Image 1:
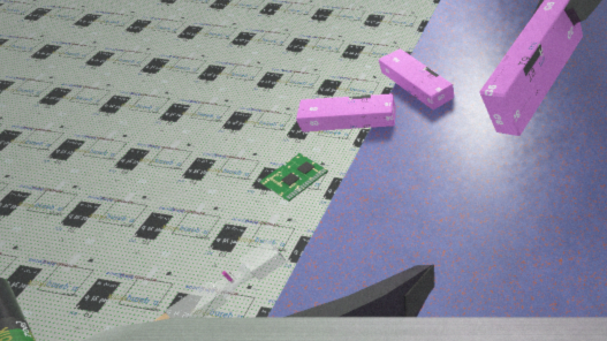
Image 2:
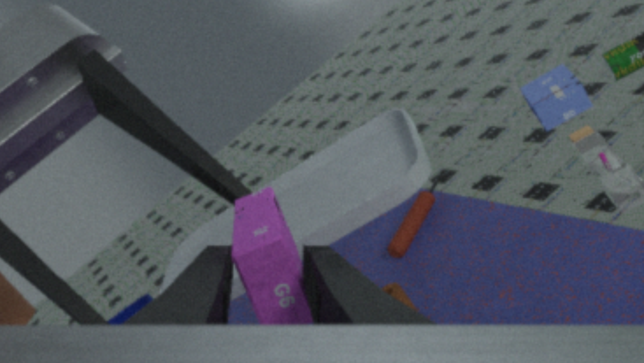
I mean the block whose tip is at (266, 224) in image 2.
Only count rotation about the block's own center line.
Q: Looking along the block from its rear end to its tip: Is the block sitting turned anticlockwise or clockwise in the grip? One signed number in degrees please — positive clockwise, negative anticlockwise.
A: -22
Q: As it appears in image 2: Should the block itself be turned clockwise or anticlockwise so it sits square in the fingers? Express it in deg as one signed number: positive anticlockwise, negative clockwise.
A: -22
